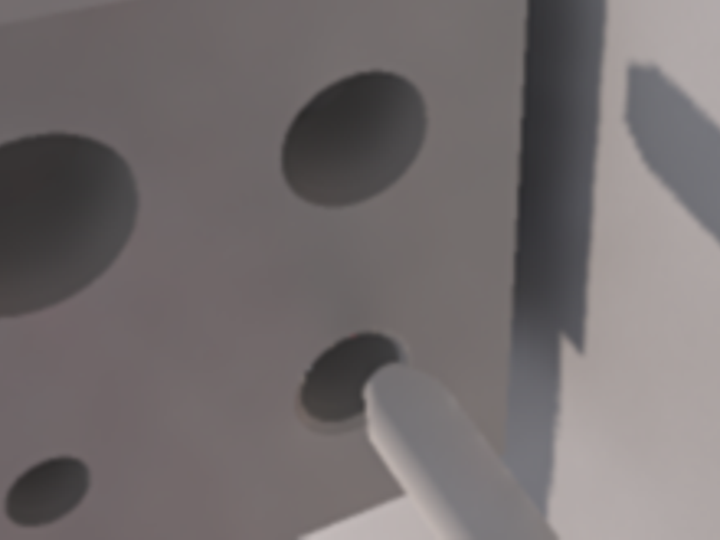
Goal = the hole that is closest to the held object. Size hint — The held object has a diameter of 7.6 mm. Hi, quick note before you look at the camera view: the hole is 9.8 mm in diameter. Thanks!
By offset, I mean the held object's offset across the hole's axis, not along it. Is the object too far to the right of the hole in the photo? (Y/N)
Y

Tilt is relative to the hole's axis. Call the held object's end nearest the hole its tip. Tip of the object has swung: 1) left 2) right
1

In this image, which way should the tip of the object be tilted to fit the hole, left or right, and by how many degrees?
Right, 2 degrees

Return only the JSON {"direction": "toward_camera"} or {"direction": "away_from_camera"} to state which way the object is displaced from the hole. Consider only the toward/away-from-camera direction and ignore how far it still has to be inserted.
{"direction": "toward_camera"}
